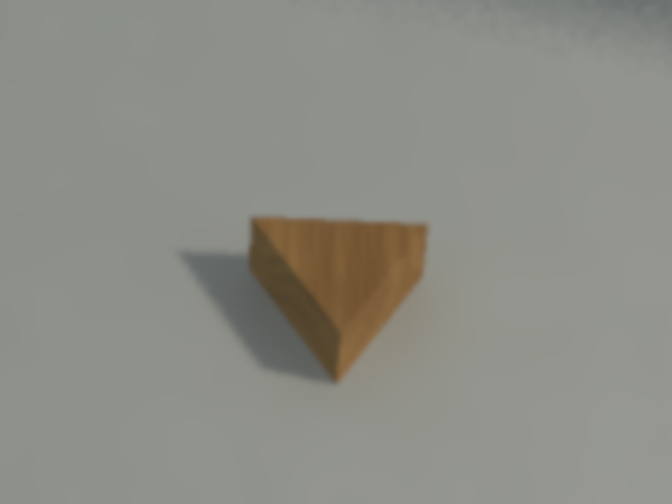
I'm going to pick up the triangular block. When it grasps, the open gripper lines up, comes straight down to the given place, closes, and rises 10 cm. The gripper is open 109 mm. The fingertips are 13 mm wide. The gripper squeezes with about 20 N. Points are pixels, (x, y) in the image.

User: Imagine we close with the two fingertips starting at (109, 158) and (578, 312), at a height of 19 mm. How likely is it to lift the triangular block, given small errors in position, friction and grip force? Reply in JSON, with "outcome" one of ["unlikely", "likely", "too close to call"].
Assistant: {"outcome": "unlikely"}
